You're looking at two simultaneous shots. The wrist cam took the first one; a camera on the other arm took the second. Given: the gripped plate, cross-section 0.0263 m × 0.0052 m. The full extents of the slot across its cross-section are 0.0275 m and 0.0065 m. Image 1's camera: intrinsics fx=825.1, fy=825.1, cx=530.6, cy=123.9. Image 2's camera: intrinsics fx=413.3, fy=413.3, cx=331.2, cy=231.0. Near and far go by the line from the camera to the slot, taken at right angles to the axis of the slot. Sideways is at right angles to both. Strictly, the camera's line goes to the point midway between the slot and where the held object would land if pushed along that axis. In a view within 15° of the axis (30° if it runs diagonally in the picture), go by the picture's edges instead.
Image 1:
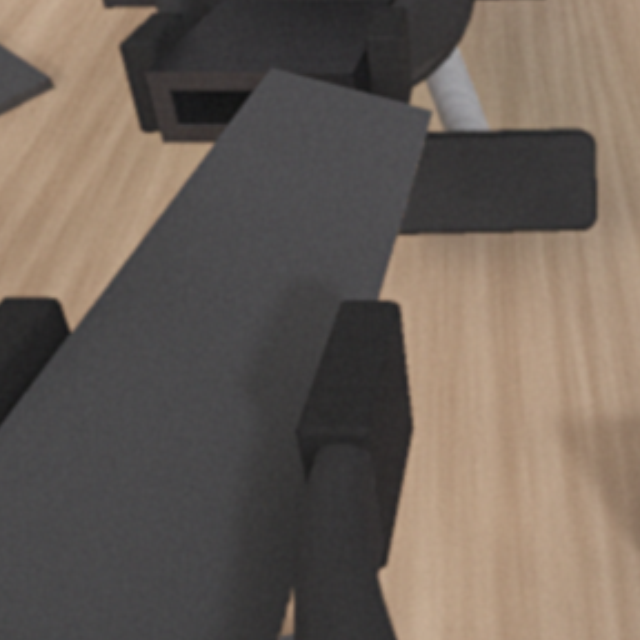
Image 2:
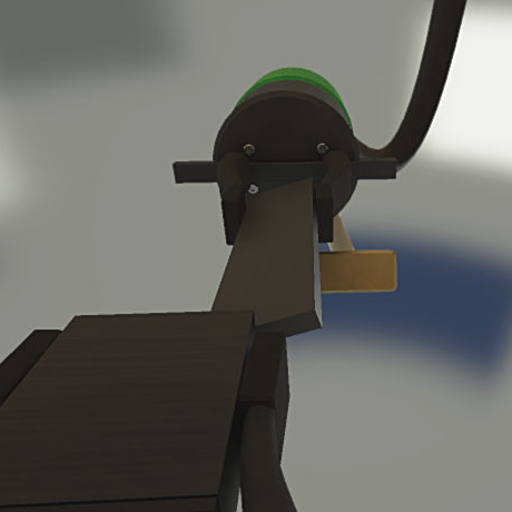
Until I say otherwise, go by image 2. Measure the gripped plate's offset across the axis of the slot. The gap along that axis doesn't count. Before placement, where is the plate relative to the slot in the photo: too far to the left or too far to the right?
It's too far to the right.
